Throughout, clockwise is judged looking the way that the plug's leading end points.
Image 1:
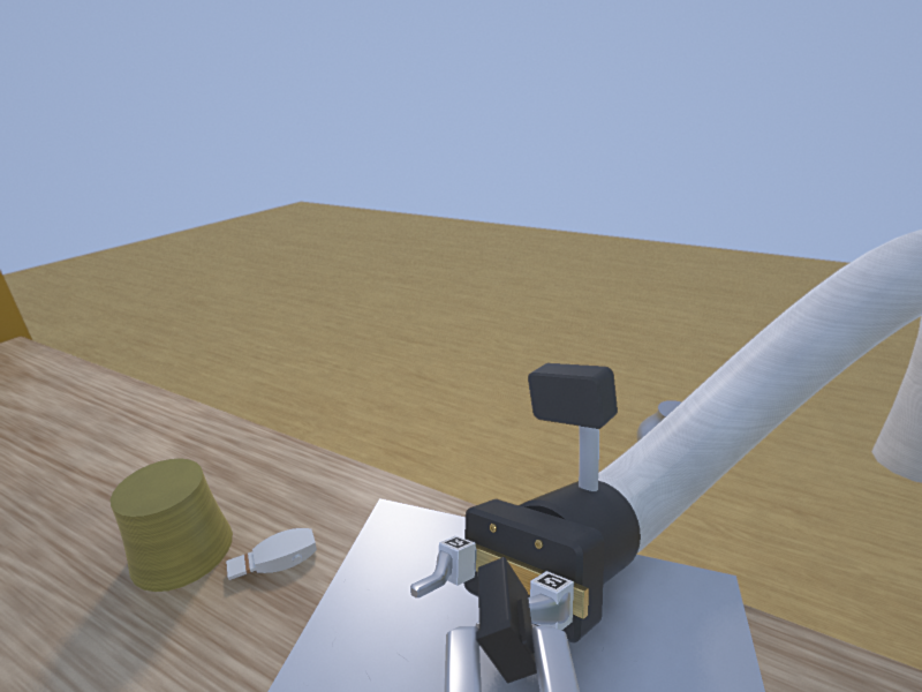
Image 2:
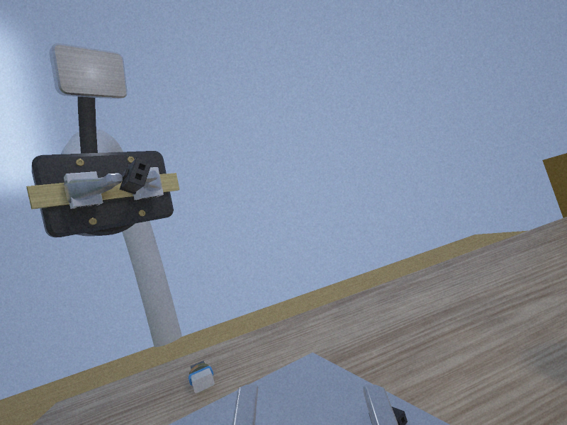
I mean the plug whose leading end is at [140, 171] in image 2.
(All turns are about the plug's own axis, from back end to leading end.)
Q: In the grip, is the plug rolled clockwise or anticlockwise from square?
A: anticlockwise
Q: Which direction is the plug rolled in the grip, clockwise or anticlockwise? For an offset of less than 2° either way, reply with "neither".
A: anticlockwise
